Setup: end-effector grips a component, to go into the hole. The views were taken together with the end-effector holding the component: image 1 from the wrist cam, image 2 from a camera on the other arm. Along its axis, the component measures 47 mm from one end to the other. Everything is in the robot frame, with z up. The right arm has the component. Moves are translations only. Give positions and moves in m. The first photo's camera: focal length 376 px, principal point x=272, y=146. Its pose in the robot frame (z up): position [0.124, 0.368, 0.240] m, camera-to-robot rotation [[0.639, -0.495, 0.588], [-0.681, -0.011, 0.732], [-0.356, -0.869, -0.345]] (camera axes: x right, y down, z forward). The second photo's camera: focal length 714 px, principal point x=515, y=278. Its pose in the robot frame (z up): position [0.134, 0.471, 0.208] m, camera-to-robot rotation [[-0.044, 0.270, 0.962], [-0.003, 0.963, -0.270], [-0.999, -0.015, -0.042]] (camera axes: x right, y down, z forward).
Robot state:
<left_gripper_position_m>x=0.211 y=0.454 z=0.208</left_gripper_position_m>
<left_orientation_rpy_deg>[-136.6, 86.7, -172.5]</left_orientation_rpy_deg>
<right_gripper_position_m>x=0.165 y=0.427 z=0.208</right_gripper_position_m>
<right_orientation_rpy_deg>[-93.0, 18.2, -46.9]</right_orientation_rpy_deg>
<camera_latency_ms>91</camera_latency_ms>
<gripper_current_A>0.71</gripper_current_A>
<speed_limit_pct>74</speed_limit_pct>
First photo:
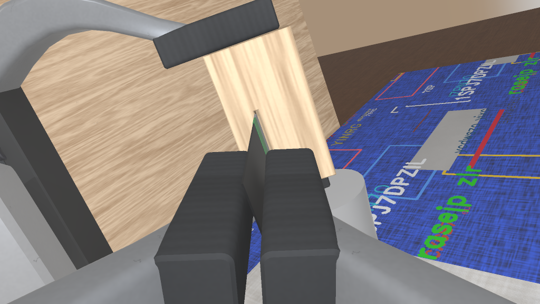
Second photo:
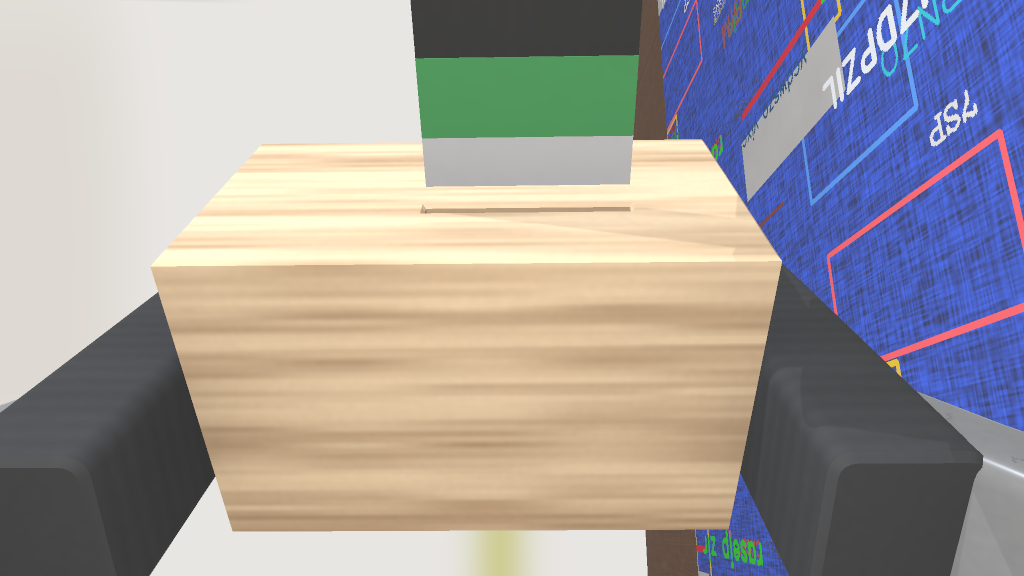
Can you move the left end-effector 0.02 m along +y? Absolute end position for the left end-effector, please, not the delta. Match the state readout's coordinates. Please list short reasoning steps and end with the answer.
Now at x=0.211 y=0.454 z=0.208
Move by x=0.000 y=0.020 z=0.000
x: 0.211 + 0.000 = 0.211
y: 0.454 + 0.020 = 0.474
z: 0.208 + 0.000 = 0.208
=> x=0.211 y=0.474 z=0.208

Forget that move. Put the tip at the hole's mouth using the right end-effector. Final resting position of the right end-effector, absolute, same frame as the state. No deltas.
x=0.167 y=0.428 z=0.208
